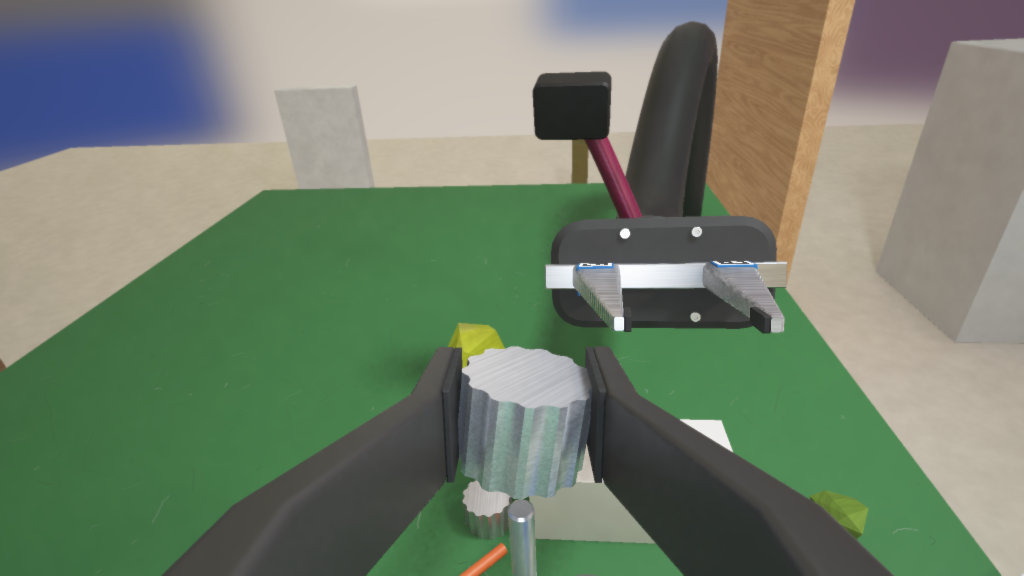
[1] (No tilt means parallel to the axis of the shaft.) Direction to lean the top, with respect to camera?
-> Toward the camera.

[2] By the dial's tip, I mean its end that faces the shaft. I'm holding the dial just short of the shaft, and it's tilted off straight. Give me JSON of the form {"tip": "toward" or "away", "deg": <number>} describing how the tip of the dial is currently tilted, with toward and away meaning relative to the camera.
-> {"tip": "toward", "deg": 12.2}

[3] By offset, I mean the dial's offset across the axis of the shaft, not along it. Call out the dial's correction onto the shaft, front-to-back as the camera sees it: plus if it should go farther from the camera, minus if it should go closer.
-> -4.1 mm

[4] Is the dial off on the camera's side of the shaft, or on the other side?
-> the other side

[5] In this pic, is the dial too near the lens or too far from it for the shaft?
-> Too far

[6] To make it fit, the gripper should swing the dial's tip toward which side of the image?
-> Right
